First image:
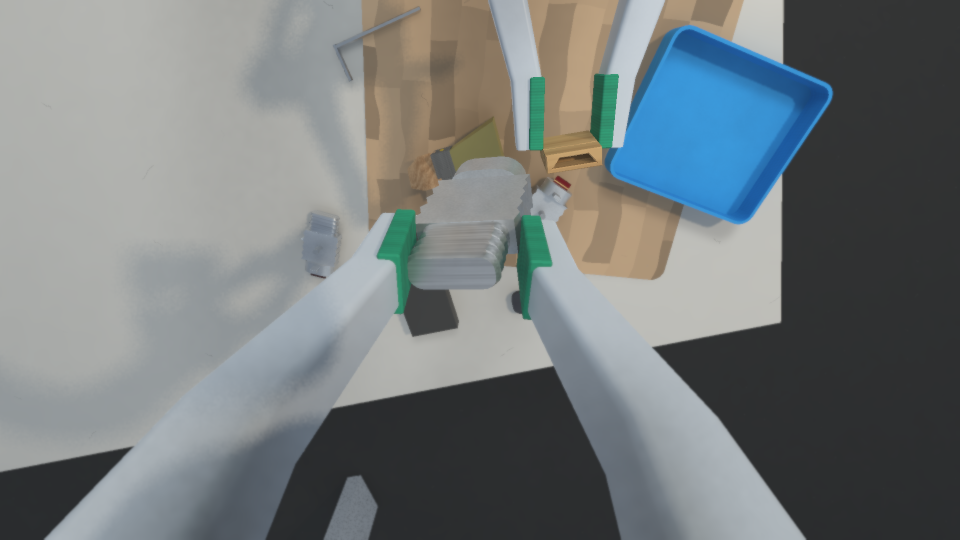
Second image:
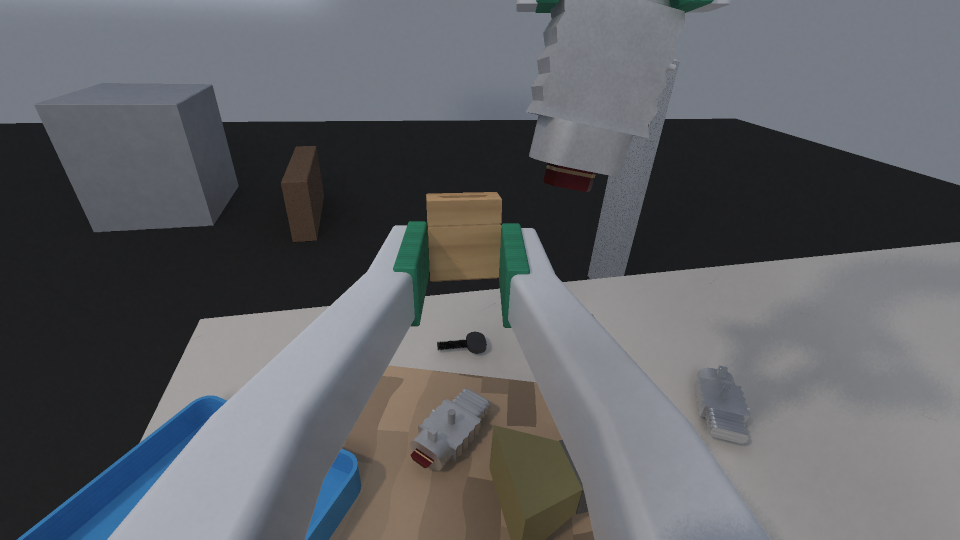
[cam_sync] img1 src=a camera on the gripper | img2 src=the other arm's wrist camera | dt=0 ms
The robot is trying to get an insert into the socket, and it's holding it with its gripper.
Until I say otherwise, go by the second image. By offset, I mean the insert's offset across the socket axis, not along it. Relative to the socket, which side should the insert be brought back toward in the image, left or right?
Left
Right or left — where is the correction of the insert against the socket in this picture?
Left
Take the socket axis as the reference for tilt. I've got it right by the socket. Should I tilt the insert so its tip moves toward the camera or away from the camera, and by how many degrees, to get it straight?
Tip away from the camera, 5°
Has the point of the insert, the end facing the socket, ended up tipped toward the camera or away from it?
Toward the camera
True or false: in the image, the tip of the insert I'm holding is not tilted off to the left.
False
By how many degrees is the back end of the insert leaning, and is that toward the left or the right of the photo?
10°, toward the right.
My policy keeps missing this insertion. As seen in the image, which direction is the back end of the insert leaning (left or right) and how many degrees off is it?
Right, 10 degrees
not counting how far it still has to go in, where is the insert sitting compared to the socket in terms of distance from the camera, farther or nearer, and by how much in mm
farther, 6.3 mm
